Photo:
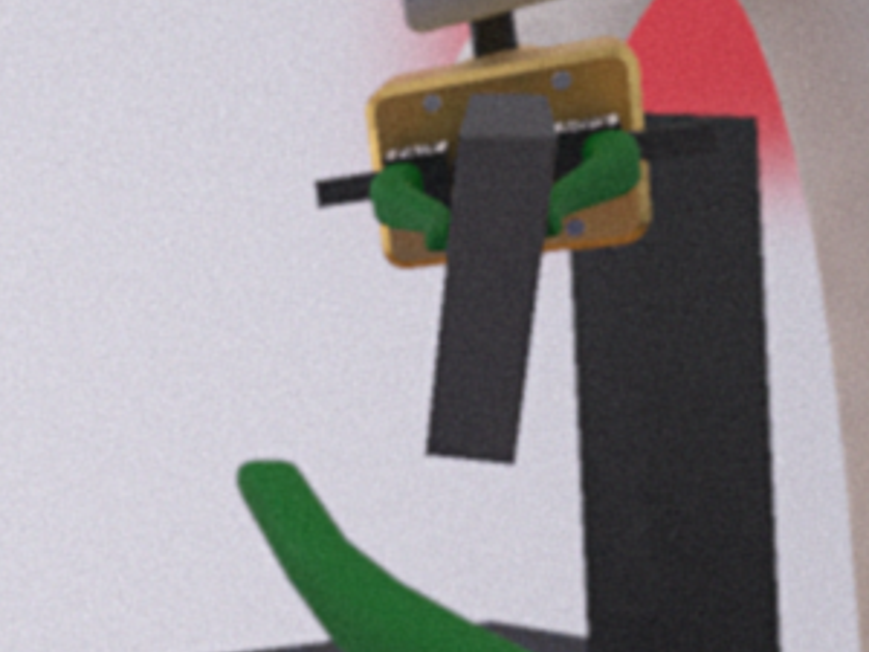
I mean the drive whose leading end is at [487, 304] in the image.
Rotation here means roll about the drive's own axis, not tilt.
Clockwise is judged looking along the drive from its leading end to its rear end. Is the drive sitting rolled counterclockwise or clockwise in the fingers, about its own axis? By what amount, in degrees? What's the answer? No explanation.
11° clockwise

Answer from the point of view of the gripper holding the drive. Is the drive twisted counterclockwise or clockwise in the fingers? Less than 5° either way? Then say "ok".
Counterclockwise
